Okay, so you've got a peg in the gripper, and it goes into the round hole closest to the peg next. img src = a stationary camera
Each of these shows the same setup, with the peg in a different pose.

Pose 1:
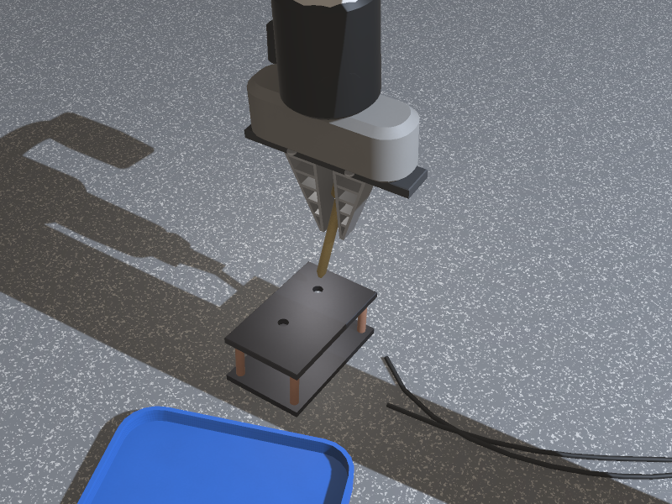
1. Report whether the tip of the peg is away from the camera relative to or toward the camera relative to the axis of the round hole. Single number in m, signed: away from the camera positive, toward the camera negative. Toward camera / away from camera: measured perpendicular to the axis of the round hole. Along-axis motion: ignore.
+0.0017
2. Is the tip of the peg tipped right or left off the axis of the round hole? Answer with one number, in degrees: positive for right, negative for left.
-10
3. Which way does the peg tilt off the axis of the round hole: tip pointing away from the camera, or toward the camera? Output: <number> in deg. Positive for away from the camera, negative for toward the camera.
-7
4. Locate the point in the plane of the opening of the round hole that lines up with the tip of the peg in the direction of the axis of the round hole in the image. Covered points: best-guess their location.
[319, 287]

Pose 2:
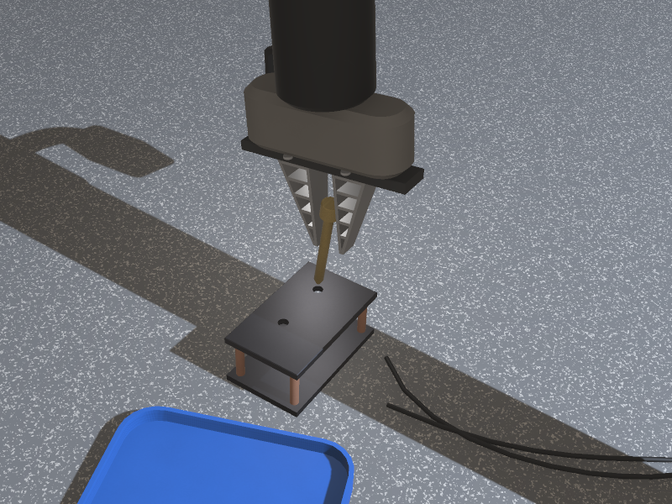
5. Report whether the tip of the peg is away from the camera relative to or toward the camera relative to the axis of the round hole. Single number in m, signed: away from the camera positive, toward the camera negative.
-0.0001
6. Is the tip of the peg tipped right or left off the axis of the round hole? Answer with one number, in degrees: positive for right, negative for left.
-5
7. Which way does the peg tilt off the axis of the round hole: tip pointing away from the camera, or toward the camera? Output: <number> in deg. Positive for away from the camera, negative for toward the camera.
+7
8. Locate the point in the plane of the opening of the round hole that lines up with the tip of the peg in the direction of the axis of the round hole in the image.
[317, 289]

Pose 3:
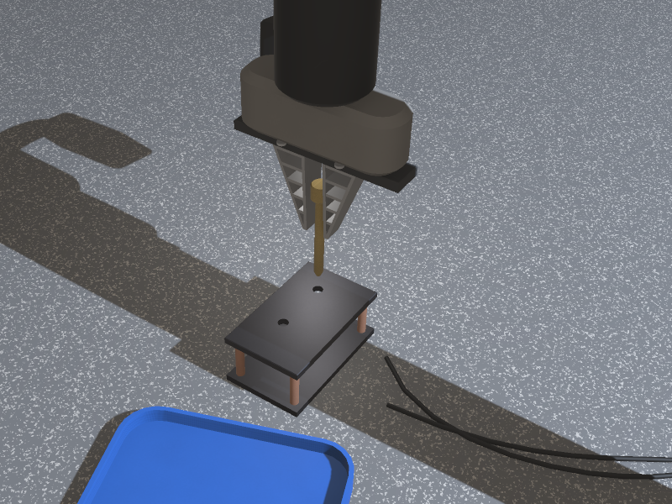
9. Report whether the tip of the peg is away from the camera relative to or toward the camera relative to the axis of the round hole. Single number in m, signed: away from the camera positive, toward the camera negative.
0.0000
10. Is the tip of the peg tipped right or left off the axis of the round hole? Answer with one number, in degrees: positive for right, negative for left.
0
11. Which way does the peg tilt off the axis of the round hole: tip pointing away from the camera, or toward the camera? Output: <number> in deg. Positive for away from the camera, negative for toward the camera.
0
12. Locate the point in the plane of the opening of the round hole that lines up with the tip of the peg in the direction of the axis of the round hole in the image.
[317, 289]
